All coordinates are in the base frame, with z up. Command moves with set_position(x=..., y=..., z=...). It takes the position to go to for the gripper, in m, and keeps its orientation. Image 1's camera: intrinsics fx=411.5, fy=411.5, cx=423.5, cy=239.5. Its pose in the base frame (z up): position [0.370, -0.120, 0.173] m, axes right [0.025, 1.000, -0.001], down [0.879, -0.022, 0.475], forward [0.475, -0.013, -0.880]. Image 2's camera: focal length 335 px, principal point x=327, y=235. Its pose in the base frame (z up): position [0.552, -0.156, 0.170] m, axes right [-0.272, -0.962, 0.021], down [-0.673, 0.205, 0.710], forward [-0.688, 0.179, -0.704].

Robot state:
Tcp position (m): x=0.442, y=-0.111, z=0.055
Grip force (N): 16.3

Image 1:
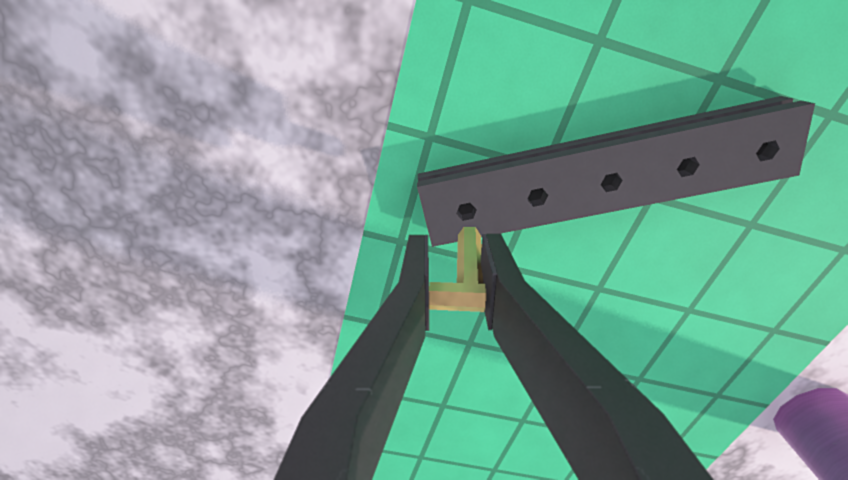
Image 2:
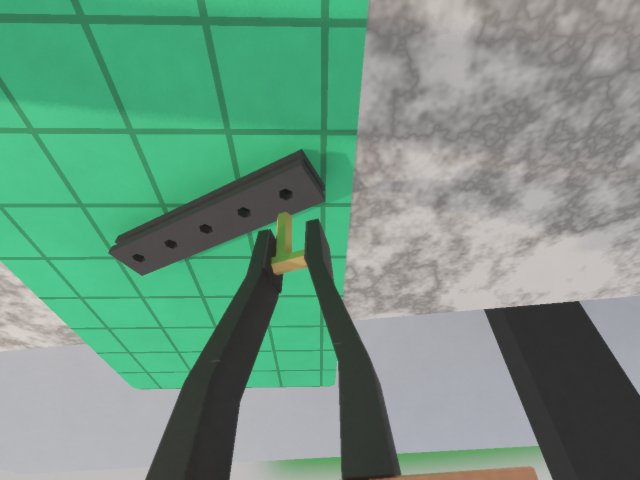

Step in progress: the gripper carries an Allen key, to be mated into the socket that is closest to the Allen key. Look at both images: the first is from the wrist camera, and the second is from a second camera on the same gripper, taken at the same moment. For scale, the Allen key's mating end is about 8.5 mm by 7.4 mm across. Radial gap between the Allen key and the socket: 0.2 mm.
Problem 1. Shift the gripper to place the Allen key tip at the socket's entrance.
set_position(x=0.442, y=-0.110, z=0.035)

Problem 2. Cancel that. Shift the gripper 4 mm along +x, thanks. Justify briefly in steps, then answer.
Now at x=0.442, y=-0.111, z=0.055
Move by x=0.004, y=0.000, z=0.000
x: 0.442 + 0.004 = 0.446
y: -0.111 + 0.000 = -0.111
z: 0.055 + 0.000 = 0.055
So: set_position(x=0.446, y=-0.111, z=0.055)
